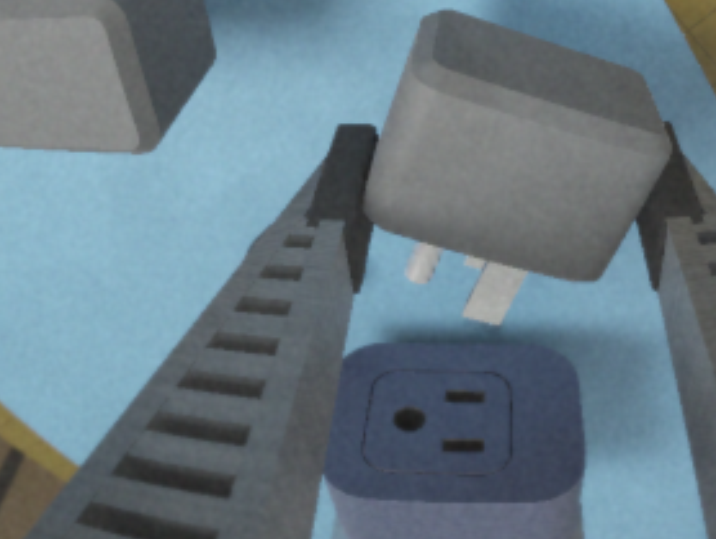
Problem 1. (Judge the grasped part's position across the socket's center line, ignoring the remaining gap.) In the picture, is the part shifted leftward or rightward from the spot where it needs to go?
It's shifted rightward.
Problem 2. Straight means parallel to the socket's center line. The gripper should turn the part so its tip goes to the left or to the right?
So the tip goes to the right.
